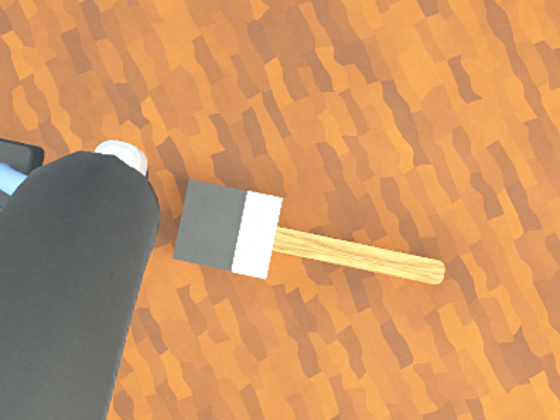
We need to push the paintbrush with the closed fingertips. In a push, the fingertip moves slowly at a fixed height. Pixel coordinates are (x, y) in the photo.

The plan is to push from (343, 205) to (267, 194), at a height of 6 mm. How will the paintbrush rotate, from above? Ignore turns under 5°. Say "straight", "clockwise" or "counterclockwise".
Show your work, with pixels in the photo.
In the photo, it goes mostly left.
The center of mass is at (275, 238).
The push's line passes above the center of mass.
Pushing left, above the center of mass, turns it counterclockwise.
Answer: counterclockwise
